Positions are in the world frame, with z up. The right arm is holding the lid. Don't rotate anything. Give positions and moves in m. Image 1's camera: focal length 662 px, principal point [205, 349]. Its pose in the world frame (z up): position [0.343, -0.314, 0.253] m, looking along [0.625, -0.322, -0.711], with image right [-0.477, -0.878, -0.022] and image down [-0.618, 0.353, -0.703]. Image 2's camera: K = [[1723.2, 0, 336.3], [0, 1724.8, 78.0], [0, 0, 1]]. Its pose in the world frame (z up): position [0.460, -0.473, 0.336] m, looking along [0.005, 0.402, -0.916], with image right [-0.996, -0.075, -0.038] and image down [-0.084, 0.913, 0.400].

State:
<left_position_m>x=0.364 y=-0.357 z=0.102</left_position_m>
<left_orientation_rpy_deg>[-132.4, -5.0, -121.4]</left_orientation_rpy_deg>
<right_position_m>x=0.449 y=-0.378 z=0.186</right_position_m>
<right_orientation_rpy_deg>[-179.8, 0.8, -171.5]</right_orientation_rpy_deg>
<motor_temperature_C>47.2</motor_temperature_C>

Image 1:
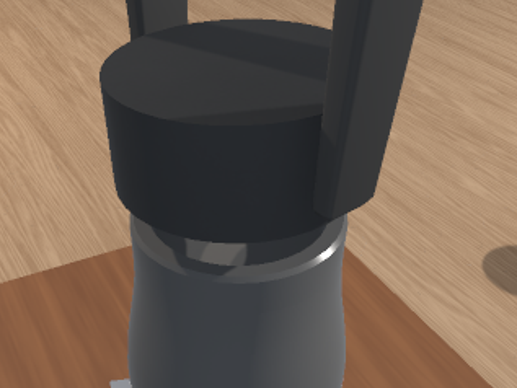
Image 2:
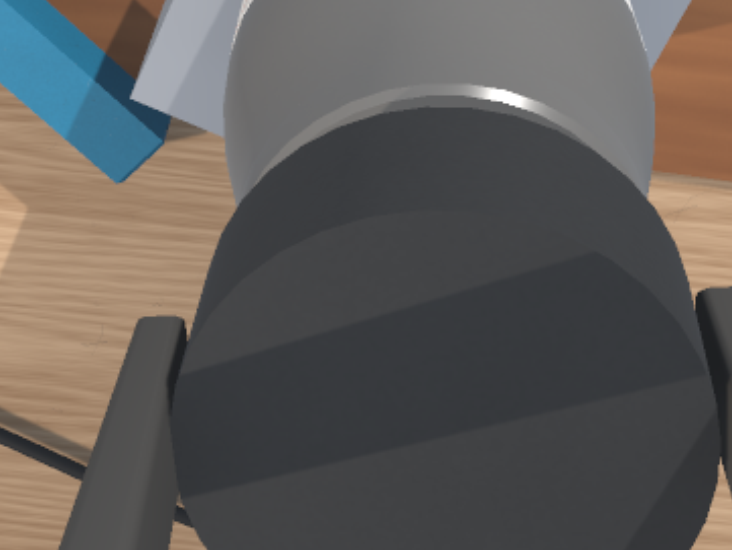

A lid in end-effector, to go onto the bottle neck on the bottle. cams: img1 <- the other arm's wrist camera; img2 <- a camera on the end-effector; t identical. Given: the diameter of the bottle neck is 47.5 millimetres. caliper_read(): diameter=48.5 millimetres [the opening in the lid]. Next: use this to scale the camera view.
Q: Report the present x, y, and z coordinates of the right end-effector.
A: x=0.449 y=-0.378 z=0.186

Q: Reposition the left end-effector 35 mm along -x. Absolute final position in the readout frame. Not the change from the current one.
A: x=0.329 y=-0.357 z=0.102
